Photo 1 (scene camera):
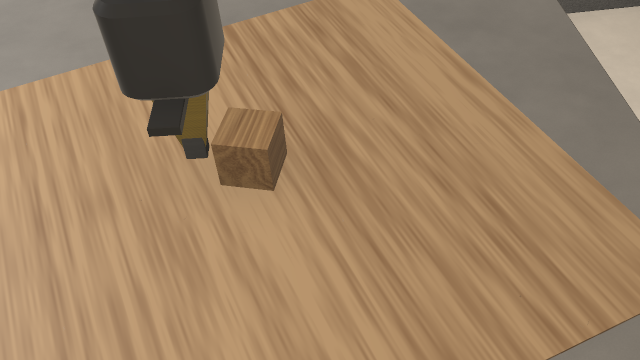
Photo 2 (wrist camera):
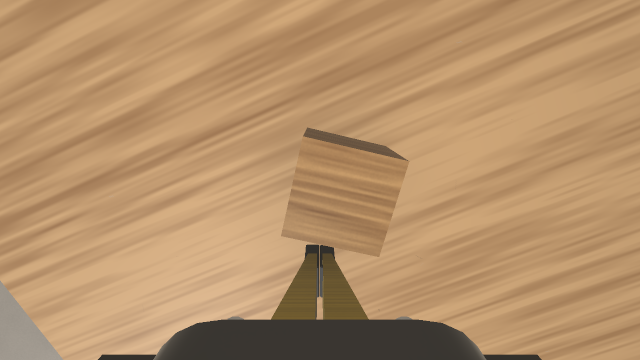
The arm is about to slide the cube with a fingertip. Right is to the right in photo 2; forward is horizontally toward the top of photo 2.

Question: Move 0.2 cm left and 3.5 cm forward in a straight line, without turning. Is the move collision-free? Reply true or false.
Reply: false
